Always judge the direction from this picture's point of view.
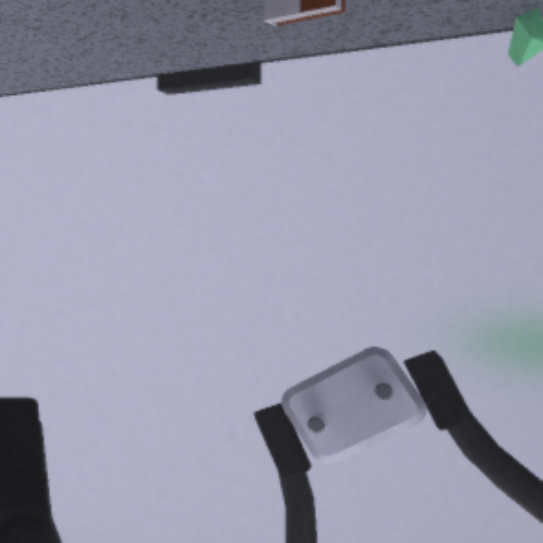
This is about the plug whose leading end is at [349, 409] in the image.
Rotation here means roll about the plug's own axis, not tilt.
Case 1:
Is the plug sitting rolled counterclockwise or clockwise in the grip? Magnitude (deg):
8 deg counterclockwise
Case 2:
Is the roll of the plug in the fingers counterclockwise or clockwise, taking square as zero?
counterclockwise
